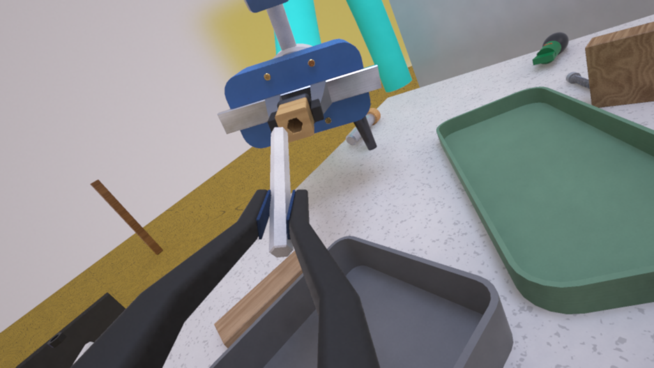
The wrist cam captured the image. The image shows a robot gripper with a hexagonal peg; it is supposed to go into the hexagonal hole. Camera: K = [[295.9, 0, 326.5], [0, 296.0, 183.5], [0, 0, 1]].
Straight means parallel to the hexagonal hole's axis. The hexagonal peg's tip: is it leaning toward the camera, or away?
toward
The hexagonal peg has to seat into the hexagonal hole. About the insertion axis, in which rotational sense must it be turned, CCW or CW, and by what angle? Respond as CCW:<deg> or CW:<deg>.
CCW:16
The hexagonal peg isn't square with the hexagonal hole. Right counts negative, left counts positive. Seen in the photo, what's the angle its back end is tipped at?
-9°
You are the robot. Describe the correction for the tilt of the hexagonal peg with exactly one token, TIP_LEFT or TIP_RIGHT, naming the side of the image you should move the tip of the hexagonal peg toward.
TIP_RIGHT
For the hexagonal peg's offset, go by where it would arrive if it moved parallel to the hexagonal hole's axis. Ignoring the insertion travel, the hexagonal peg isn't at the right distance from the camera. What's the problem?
It's too far from the camera.
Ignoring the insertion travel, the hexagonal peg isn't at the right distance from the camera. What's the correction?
Bring it closer to the camera.
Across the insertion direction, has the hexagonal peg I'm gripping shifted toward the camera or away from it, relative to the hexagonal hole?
It has shifted away from the camera.
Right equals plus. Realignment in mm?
7.6 mm
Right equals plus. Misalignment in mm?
-7.6 mm
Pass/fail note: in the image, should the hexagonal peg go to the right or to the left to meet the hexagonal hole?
To the right
